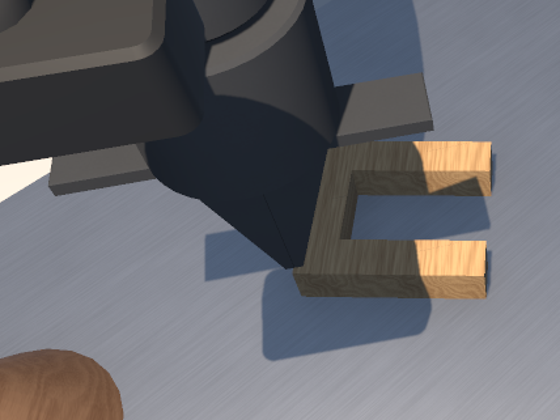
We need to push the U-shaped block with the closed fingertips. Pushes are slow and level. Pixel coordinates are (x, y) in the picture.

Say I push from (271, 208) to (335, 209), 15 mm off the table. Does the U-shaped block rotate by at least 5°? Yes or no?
No
